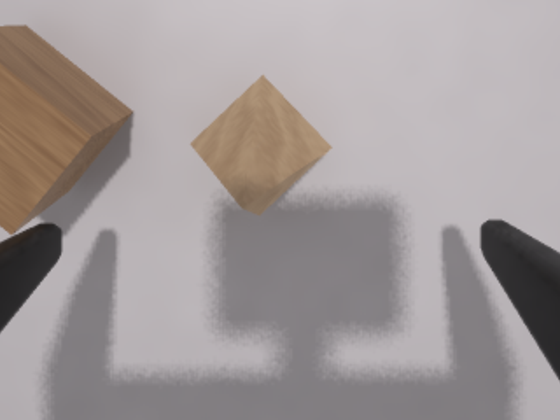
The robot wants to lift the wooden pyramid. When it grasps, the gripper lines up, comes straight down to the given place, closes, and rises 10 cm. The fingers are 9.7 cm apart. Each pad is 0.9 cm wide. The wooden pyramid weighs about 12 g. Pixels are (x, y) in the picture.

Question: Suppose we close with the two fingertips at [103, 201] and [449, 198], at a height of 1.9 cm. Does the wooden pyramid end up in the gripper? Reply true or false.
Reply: false
